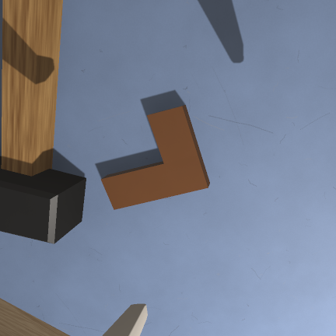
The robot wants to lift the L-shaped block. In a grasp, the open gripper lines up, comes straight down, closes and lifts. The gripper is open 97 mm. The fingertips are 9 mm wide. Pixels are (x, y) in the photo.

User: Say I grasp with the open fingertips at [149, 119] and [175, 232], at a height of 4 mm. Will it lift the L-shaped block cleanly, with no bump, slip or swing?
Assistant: No
